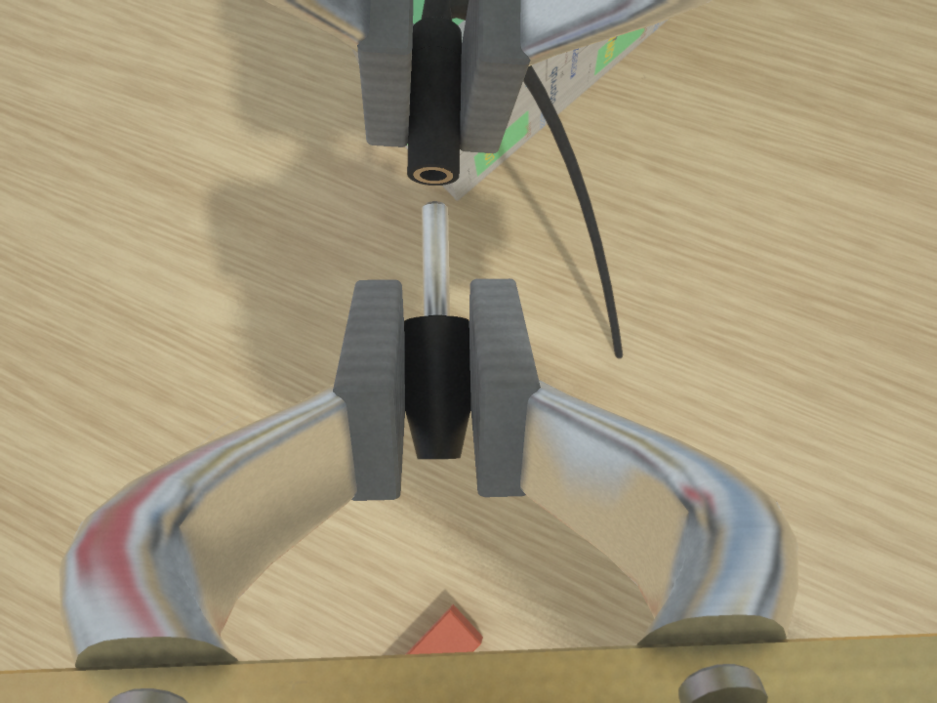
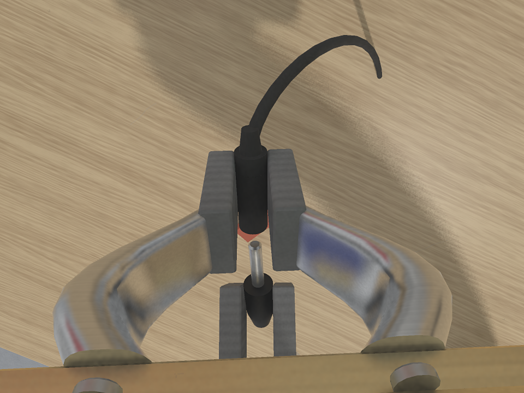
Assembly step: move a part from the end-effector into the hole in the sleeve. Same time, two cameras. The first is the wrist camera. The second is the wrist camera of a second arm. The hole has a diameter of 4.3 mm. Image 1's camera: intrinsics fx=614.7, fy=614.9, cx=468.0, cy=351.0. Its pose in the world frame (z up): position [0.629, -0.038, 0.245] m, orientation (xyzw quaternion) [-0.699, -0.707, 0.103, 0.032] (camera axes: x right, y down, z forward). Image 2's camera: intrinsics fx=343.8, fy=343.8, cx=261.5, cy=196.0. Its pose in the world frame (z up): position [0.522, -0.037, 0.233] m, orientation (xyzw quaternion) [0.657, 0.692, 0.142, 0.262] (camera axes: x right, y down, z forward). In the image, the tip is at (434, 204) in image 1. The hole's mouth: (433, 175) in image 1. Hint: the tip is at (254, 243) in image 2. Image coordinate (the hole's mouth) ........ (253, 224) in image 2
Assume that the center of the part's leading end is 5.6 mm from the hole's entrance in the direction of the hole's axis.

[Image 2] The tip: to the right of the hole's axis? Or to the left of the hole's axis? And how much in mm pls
0.2 mm right
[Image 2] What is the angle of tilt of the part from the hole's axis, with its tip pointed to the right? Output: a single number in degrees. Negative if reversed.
-2
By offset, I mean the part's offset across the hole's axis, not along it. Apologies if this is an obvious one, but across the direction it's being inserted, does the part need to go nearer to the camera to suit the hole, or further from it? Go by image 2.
further
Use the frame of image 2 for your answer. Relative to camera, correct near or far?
Far
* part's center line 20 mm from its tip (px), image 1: (436, 334)
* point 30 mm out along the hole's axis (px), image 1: (429, 366)
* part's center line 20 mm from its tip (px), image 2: (258, 287)
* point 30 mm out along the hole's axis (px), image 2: (255, 291)
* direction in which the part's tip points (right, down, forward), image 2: [-0.05, -0.80, -0.60]
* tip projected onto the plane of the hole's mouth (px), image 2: (254, 229)
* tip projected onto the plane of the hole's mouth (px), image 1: (435, 169)
